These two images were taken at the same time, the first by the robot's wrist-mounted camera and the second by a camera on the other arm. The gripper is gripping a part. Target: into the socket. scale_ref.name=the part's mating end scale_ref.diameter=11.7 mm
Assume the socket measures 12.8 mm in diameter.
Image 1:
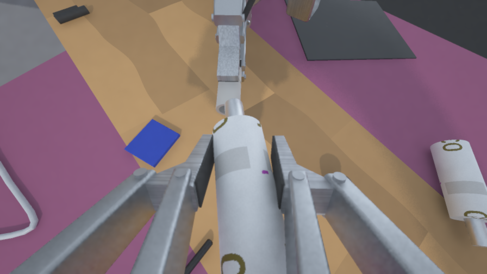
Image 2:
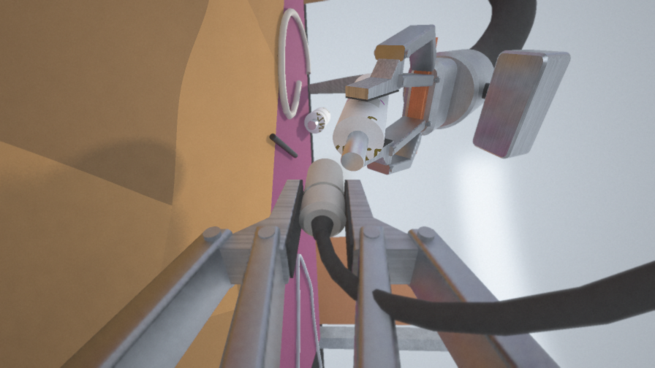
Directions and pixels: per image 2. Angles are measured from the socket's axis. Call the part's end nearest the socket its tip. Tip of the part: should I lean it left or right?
Right.

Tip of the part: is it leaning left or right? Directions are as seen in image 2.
Left.

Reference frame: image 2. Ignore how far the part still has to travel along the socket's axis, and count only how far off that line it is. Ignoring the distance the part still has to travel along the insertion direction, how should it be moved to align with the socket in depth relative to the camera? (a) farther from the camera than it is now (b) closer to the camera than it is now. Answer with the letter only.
a

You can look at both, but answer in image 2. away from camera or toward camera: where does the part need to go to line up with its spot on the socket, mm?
away from camera, 4.4 mm

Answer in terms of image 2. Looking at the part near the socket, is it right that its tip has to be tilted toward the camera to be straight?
Yes

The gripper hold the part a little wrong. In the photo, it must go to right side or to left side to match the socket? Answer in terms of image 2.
Left side
